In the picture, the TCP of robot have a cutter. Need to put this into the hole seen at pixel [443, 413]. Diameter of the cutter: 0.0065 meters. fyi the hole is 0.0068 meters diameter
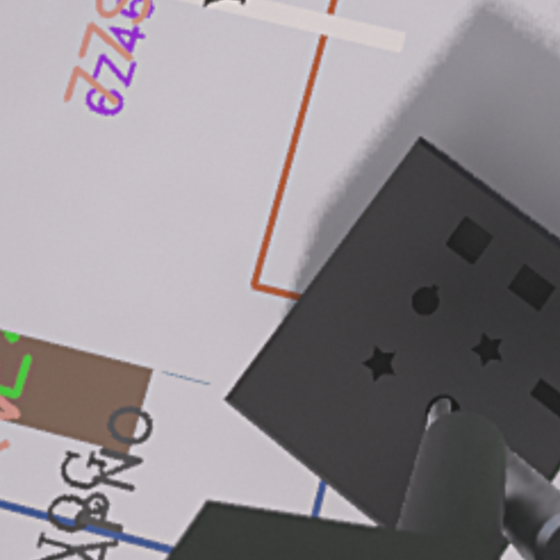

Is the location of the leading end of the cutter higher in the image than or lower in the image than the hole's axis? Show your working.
Leading end at (438, 417), hole at (443, 413)
Gap along the axis ≈ 30.0 mm
Pushed straight in, it lands at (451, 378)
Its miss has a component of 34.6 px toward the top of the picture
Scale that way ≈ 5.38 px/mm
Offset = 34.6 / 5.38 = 6.4 mm
Final answer: higher

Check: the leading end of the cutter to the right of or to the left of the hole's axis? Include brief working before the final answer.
Leading end at (438, 417), hole at (443, 413)
Gap along the axis ≈ 30.0 mm
Pushed straight in, it lands at (451, 378)
Its miss has a component of 8.1 px to the right
Scale that way ≈ 5.09 px/mm
Offset = 8.1 / 5.09 = 1.6 mm
Final answer: right

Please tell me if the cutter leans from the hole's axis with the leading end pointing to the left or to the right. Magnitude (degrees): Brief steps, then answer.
Leading end at (438, 417)
50 mm back along its center line: (509, 490)
If it were straight, that would be at (395, 540)
The difference has a component of 112.7 px to the right
At about 9.37 px/mm, that's 112.7 / 9.37 = 12.0 mm
Its rear end leans asin(12.0 / 50) = 14° that way, so its leading end points to the left
Final answer: 14 degrees left

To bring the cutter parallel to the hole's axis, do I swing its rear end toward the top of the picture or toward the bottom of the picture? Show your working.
Leading end at (438, 417)
50 mm back along its center line: (509, 490)
If it were straight, that would be at (395, 540)
The difference has a component of 44.7 px toward the top of the picture
At about 10.13 px/mm, that's 44.7 / 10.13 = 4.4 mm
Its rear end leans asin(4.4 / 50) = 5° that way, so its leading end points toward the bottom of the picture
Final answer: down

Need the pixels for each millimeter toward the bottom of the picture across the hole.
5.4

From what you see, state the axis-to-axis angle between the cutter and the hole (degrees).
15
